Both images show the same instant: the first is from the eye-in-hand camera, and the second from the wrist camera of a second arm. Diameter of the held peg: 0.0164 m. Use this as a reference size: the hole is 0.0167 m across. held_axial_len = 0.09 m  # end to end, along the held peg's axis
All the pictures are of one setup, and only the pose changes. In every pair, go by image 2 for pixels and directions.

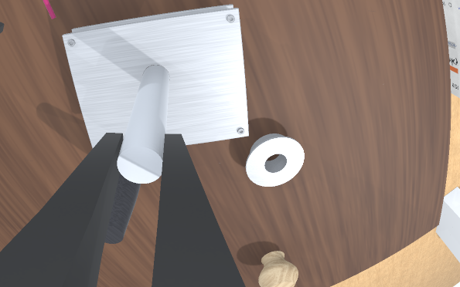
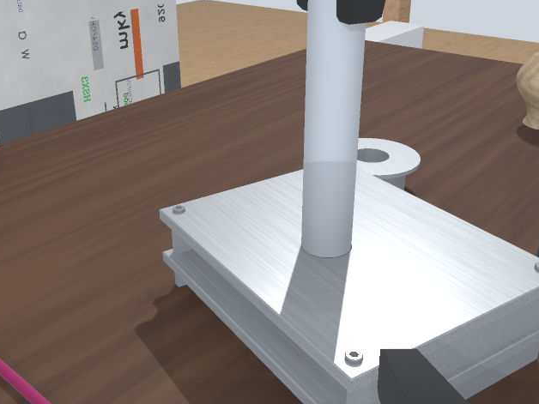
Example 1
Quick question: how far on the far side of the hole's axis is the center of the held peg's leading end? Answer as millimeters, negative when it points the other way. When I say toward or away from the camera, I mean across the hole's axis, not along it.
0.0
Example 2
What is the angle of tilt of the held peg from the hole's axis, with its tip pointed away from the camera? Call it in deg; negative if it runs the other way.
0
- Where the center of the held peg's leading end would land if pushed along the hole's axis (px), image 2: (326, 244)
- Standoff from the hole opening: 0.1 mm

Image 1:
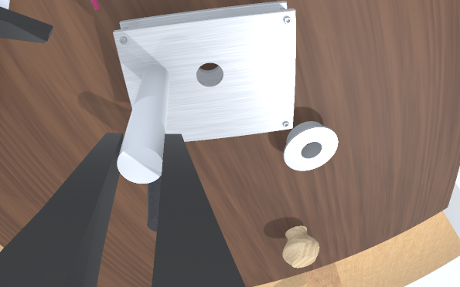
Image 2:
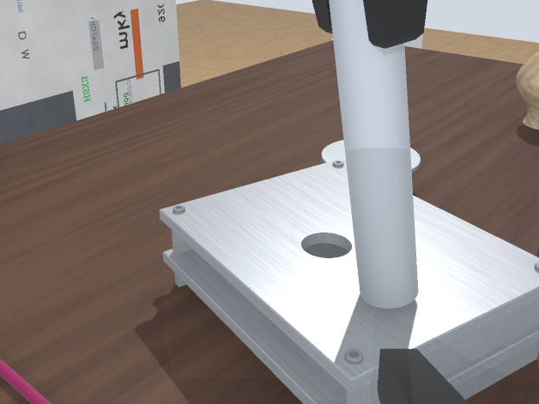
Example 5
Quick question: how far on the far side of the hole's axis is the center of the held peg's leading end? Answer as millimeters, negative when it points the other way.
-26.2
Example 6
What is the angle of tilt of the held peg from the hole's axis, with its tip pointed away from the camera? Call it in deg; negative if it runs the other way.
3
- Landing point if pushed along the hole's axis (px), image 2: (388, 296)
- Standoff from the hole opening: 2.0 mm

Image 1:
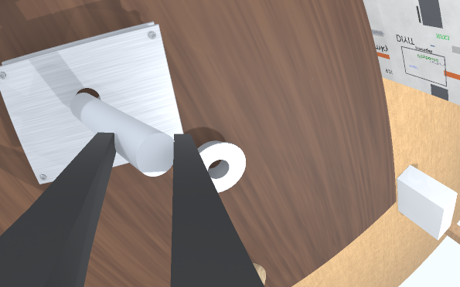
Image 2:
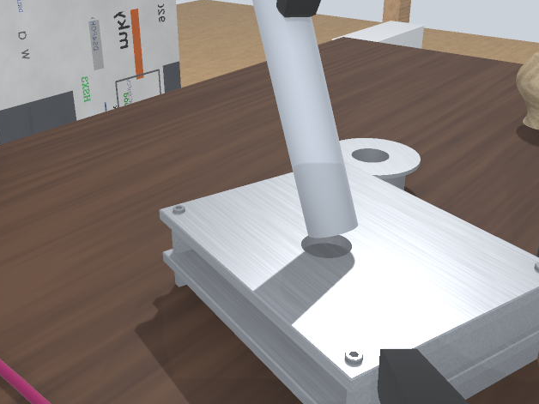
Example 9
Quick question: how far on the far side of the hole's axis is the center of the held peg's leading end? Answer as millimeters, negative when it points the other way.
-1.7
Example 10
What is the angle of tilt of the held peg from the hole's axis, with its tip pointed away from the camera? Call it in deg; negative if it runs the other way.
-15
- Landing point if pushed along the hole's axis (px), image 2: (332, 247)
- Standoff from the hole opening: 6.8 mm
